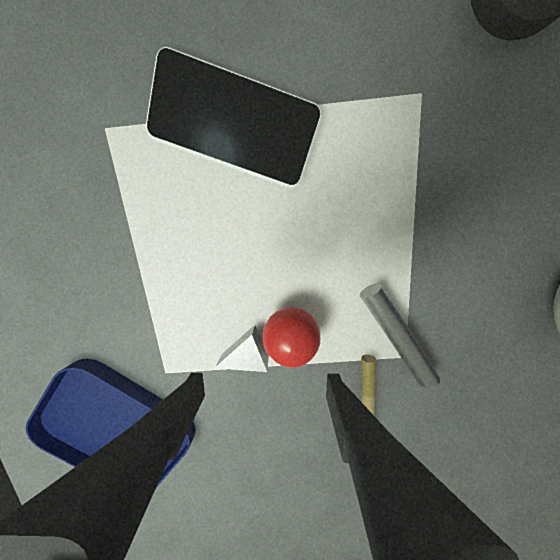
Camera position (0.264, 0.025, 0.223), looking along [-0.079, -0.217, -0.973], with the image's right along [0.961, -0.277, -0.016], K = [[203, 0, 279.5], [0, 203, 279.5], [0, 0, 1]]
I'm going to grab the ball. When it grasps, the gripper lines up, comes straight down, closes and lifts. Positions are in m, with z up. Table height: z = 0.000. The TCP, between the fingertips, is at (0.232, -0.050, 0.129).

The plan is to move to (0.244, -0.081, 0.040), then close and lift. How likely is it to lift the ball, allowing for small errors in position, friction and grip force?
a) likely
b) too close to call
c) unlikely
b

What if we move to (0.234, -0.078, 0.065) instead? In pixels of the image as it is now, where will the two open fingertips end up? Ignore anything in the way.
(245, 357) and (321, 357)

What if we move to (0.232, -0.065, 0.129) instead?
(213, 406) and (332, 407)
